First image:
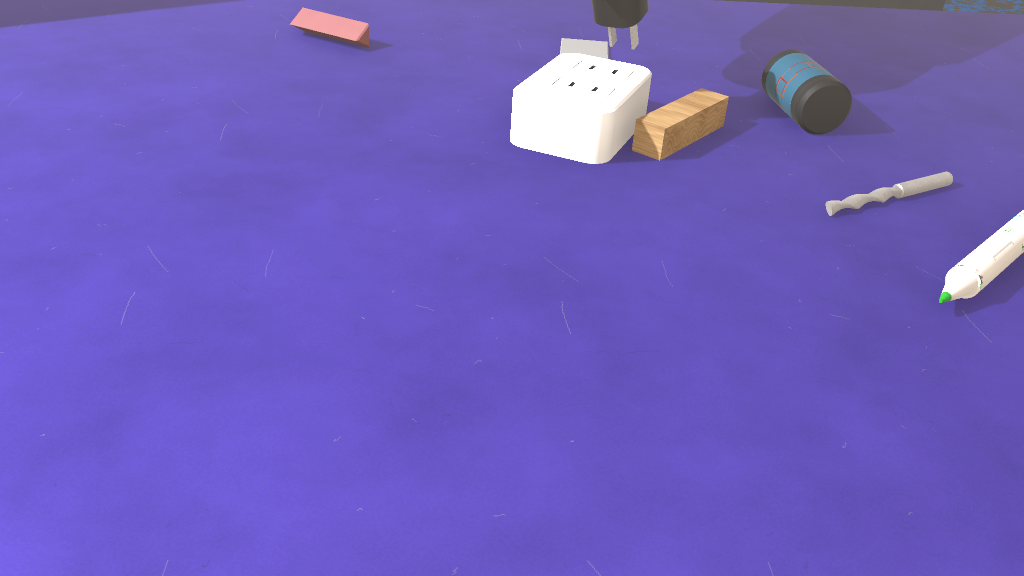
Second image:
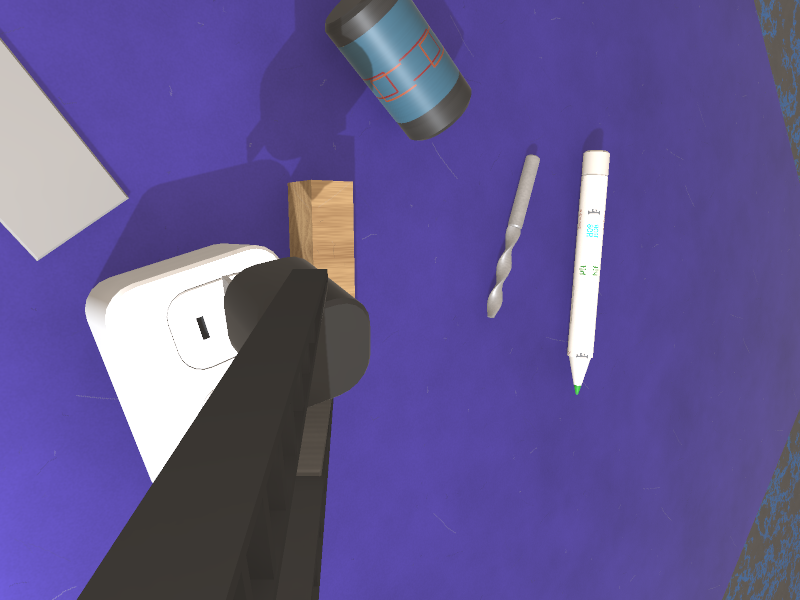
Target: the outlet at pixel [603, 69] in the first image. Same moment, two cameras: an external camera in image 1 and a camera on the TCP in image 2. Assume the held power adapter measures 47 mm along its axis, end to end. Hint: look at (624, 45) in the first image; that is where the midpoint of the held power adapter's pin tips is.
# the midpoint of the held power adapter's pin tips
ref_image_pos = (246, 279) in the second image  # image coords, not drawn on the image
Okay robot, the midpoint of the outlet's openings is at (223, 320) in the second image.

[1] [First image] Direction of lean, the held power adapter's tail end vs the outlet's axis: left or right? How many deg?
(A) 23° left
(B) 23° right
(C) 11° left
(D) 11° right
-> C
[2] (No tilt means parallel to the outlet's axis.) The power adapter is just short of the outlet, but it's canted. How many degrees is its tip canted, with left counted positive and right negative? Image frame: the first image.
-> -11°
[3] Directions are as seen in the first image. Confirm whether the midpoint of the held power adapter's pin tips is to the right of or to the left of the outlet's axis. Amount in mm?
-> Right, 9.5 mm
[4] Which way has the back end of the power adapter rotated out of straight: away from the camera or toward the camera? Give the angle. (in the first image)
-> Toward the camera, 15°
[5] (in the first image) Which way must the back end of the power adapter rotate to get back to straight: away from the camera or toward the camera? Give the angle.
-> Away from the camera, 15°
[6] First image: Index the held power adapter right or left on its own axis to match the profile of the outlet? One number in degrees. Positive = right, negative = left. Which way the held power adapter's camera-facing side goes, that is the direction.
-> 4
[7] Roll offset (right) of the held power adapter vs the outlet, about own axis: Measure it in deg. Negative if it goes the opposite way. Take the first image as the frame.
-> -4
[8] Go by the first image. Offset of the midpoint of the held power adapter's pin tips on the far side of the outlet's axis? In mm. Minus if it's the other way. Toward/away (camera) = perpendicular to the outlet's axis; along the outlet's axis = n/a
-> 9.1
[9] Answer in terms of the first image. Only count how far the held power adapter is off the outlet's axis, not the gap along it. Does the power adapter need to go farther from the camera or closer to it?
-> Closer to the camera, by 9.1 mm.
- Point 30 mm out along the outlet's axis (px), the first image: (610, 13)
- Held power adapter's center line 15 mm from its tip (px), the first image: (621, 20)
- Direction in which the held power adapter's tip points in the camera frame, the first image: [0.17, 0.69, 0.70]
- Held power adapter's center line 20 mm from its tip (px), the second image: (275, 308)
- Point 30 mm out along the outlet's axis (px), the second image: (267, 334)
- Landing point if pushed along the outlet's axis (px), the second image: (231, 277)
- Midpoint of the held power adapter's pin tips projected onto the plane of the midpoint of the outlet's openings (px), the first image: (621, 65)
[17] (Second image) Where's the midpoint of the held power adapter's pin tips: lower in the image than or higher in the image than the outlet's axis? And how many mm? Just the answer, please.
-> Higher, 13.1 mm
